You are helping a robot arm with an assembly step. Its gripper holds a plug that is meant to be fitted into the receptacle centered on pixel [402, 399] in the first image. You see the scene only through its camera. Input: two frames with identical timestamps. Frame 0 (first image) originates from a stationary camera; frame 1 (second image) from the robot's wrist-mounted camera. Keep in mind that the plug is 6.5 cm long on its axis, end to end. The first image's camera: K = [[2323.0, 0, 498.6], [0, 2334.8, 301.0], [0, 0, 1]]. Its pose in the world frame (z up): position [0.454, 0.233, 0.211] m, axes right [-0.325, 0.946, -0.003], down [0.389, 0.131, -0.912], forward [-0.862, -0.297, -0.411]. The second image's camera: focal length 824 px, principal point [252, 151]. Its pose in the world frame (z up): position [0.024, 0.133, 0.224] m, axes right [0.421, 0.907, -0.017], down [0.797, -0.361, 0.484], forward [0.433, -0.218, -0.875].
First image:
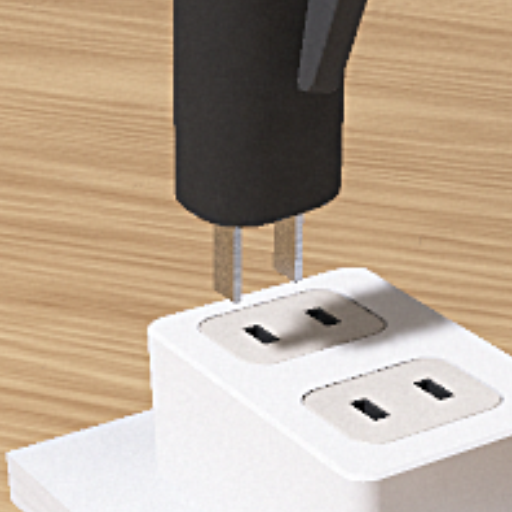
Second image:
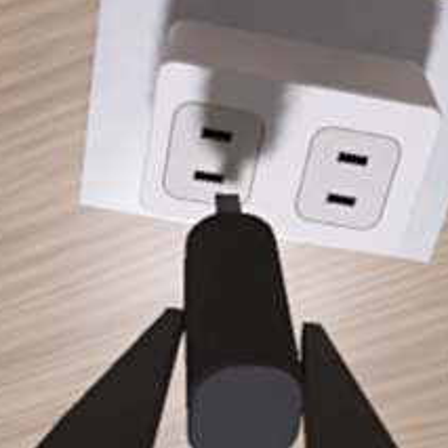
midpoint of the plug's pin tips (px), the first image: [257, 286]
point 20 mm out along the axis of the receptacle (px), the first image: [399, 288]
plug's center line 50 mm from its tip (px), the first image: [260, 13]
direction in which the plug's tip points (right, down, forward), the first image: [-0.06, 0.87, 0.49]
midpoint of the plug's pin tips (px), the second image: [224, 215]
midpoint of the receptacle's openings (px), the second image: [346, 179]
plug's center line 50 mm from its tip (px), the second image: [239, 358]
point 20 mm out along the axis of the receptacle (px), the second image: [353, 222]
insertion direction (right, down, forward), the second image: [0.02, -0.48, 0.87]
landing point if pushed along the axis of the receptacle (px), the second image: [226, 190]
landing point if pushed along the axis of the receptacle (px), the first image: [260, 349]

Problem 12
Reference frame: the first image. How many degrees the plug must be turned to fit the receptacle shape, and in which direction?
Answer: 6° clockwise

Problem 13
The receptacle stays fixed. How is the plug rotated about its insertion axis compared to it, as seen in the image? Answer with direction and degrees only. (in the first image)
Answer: counterclockwise 6 degrees

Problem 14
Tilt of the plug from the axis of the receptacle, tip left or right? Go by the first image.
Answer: left

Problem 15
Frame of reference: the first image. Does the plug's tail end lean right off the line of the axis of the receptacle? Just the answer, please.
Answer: yes

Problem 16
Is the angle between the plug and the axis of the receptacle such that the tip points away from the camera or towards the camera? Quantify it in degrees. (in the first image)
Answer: away, 5°

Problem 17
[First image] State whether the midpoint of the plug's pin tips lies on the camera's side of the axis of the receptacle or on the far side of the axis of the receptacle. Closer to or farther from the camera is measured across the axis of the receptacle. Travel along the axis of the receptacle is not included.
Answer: far side

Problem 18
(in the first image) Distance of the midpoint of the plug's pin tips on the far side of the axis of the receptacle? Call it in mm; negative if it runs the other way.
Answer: 21

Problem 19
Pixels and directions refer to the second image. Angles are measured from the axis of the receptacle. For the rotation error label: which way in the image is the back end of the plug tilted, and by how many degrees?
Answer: Right, 6°
